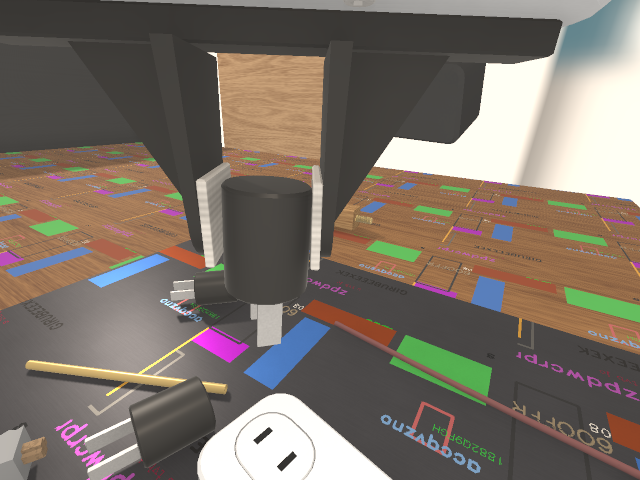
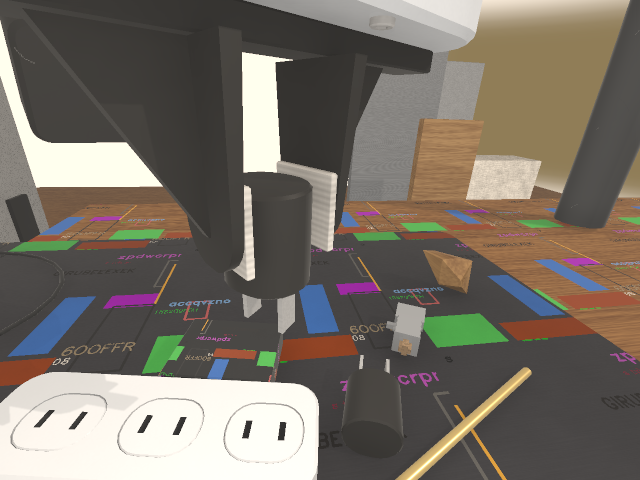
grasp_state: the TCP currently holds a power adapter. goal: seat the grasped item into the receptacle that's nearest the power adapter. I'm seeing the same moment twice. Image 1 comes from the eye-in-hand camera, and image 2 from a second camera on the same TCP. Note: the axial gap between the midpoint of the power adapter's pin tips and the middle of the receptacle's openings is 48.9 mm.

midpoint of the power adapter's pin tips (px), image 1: (264, 330)
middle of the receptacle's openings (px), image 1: (274, 447)
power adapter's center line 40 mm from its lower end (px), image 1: (267, 192)
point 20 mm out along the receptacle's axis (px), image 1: (273, 407)
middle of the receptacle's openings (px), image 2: (264, 430)
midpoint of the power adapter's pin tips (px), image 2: (269, 319)
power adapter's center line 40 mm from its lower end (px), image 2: (264, 191)
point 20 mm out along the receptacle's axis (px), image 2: (263, 389)
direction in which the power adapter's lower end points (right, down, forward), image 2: [-0.03, 0.89, 0.46]
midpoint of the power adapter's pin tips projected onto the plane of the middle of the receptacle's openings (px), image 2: (272, 430)
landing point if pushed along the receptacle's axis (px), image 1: (269, 442)
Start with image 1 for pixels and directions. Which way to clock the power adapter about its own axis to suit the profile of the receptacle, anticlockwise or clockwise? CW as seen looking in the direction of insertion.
anticlockwise
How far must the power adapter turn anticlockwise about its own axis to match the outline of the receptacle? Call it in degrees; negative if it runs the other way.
+28.8
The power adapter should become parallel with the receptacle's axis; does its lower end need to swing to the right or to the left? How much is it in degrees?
right, 2.8°
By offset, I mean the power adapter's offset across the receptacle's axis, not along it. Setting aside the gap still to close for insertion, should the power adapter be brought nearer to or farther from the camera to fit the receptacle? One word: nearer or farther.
nearer
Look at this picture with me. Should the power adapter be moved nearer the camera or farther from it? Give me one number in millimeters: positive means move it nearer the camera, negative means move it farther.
+2.1 mm
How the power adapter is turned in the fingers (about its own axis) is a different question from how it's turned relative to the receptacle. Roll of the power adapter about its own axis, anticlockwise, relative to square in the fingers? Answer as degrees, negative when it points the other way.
+17.2
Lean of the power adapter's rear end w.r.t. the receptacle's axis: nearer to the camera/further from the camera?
further
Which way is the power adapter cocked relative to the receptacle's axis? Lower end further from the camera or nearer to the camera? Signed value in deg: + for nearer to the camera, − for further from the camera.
+2.2
